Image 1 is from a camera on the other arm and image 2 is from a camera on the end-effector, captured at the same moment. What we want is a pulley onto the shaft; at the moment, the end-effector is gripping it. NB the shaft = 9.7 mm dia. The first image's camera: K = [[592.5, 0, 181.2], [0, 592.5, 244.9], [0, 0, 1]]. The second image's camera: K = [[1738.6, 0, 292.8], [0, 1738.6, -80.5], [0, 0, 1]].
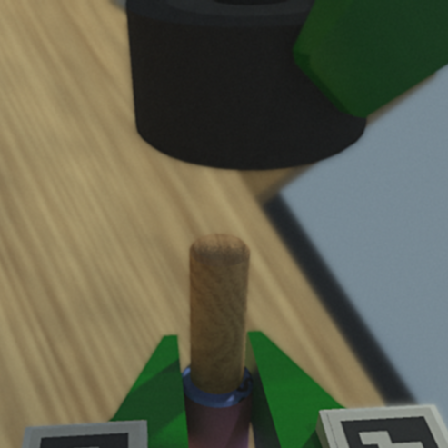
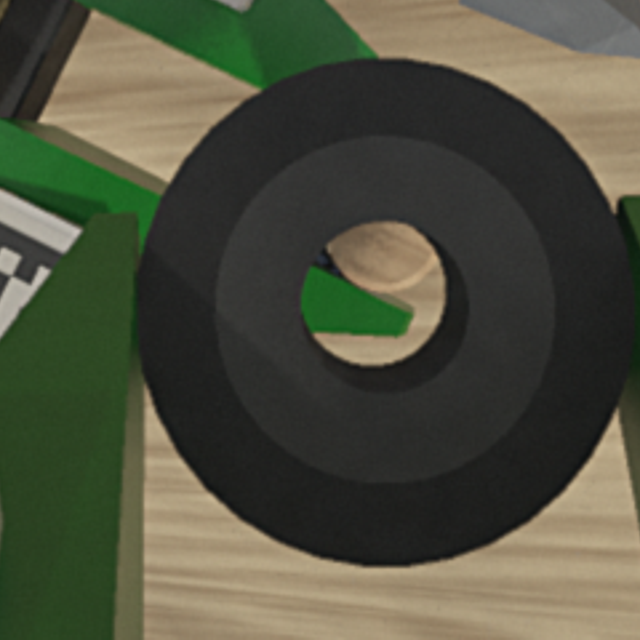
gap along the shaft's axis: 20.3 mm
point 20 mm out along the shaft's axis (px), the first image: x=222, y=123

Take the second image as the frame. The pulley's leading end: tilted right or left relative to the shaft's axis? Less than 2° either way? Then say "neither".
neither

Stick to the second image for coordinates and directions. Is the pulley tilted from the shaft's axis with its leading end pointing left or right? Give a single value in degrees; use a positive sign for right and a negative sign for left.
1
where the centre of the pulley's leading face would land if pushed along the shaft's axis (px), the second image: x=354, y=263
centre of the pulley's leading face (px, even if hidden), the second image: x=371, y=289
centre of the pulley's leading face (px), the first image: x=248, y=123
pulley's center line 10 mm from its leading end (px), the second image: x=379, y=299
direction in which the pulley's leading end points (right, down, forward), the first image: [0.04, 0.84, 0.55]
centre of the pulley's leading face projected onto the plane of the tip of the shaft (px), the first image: x=242, y=249
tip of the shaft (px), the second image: x=386, y=233

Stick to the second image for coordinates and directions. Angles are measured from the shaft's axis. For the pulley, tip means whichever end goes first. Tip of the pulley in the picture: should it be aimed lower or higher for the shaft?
higher

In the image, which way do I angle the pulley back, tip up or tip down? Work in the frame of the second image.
Tip up

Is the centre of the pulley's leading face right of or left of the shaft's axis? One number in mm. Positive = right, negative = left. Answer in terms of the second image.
-2.7

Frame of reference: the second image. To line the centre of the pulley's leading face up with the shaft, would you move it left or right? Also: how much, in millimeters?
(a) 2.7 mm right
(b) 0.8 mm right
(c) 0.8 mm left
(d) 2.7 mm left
a
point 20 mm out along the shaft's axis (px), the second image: x=408, y=254
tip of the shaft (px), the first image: x=219, y=246
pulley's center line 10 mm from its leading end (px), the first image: x=250, y=49

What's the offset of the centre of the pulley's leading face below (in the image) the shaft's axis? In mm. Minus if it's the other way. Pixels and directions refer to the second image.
2.4

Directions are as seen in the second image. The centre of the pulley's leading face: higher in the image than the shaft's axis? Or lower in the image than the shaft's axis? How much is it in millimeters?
2.4 mm lower

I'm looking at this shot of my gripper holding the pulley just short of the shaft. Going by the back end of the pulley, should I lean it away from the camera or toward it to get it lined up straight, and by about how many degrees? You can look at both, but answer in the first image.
Away from the camera, 2°

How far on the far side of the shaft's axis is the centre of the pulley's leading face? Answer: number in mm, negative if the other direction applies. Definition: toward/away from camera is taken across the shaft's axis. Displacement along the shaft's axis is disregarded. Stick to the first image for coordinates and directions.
-0.9

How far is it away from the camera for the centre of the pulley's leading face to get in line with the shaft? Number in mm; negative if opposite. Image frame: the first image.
0.9
